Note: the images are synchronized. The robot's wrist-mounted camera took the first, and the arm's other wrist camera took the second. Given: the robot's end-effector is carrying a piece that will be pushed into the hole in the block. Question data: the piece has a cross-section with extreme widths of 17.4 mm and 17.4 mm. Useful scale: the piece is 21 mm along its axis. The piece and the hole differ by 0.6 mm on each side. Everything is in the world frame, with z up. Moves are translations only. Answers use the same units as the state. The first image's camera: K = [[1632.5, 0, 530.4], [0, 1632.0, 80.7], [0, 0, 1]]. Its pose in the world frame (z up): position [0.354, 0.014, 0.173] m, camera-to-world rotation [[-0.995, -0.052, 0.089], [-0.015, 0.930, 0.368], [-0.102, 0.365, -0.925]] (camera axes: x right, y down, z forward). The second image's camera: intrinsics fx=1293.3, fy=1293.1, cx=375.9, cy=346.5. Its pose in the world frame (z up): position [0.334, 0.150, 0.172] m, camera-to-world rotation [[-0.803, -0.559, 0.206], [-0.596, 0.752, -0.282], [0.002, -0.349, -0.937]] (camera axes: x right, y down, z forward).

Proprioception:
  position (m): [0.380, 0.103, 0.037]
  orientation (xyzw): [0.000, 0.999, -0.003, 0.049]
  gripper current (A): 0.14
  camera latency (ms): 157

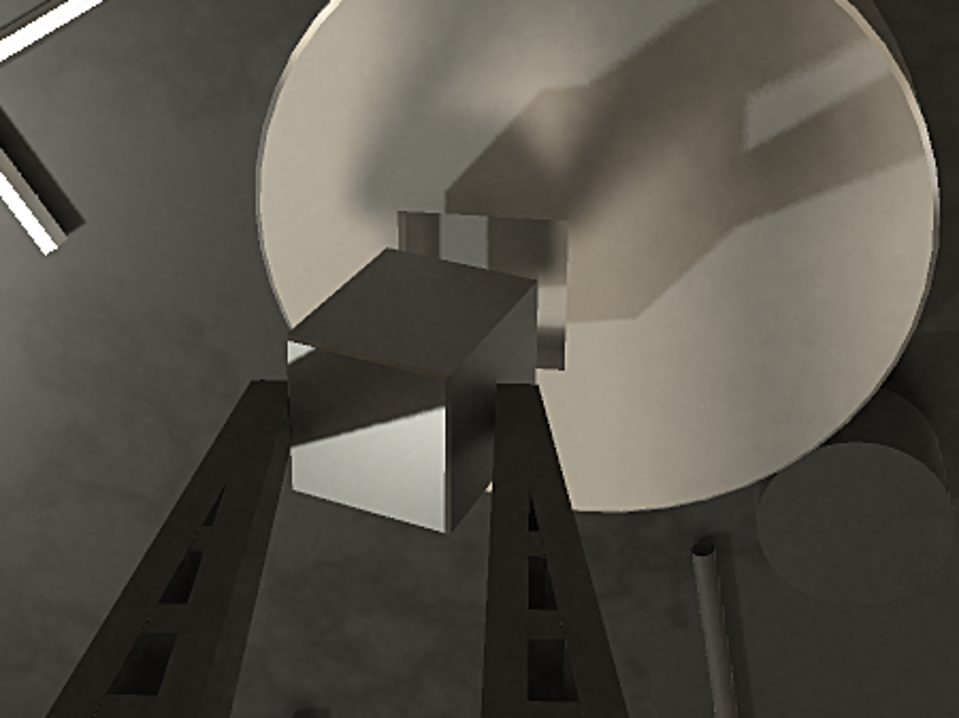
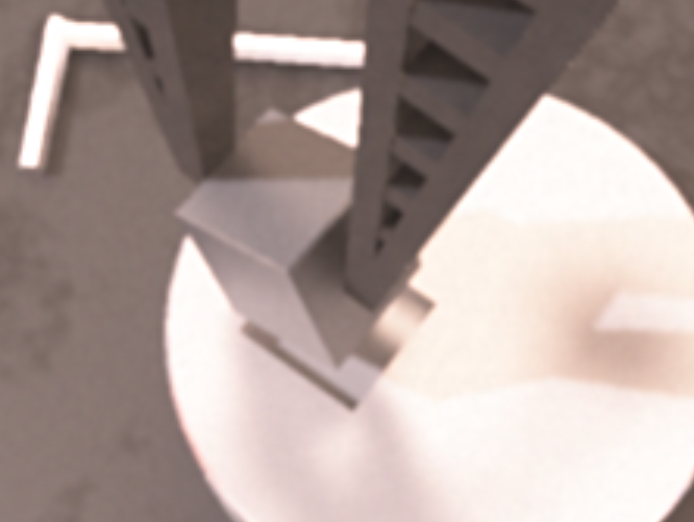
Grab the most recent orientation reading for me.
[0.000, 0.999, -0.003, 0.049]
